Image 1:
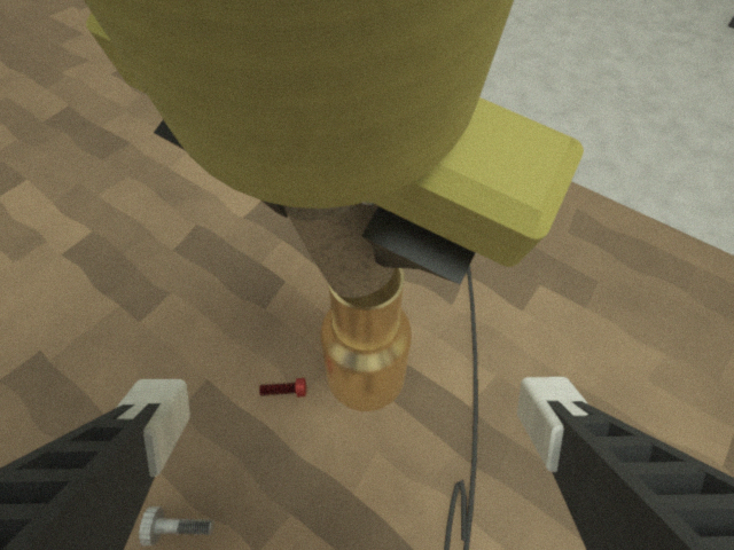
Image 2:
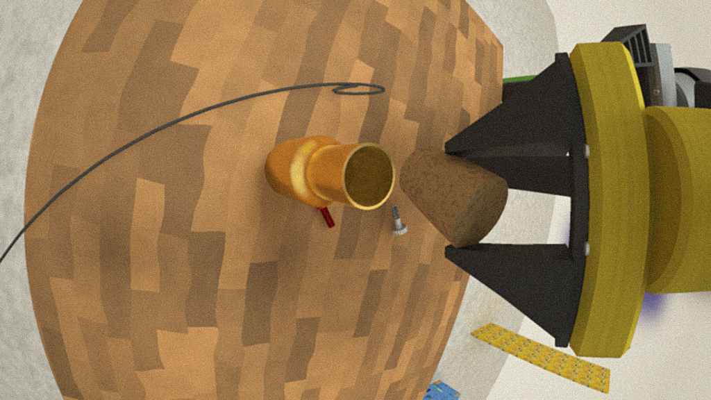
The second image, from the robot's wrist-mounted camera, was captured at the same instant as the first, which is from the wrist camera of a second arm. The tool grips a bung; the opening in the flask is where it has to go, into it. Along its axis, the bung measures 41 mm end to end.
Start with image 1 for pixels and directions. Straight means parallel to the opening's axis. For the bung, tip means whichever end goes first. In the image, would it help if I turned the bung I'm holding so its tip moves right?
No
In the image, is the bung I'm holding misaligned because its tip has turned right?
Yes
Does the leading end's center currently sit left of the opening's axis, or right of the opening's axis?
Left
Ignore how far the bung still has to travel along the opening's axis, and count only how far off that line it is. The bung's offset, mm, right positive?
-2.0 mm
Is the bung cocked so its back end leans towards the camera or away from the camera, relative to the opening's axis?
Away
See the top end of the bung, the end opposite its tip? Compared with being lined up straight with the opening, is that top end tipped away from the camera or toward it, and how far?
Away from the camera, 15 degrees.
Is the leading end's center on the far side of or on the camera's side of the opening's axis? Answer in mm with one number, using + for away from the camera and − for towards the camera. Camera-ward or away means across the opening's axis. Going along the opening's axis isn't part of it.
-14.5
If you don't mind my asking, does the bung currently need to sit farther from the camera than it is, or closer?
farther
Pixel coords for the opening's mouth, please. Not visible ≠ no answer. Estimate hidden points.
(366, 277)
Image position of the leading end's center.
(361, 273)
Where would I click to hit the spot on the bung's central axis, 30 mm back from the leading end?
(338, 216)
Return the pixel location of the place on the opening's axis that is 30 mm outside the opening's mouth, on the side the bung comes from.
(366, 238)
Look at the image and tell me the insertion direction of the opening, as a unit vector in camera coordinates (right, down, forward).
[0.00, 0.56, 0.83]
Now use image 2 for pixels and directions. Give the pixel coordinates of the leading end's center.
(422, 172)
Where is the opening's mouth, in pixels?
(370, 176)
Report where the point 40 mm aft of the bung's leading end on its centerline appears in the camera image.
(479, 213)
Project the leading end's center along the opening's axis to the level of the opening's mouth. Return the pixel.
(389, 169)
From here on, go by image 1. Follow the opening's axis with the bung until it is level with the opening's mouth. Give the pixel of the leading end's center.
(361, 303)
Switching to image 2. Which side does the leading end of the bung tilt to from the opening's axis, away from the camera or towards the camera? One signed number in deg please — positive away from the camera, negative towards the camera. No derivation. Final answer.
5
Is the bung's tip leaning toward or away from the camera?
It's leaning away from the camera.
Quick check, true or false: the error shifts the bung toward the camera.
False
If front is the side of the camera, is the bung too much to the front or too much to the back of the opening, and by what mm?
Too much to the back, 13.8 mm.
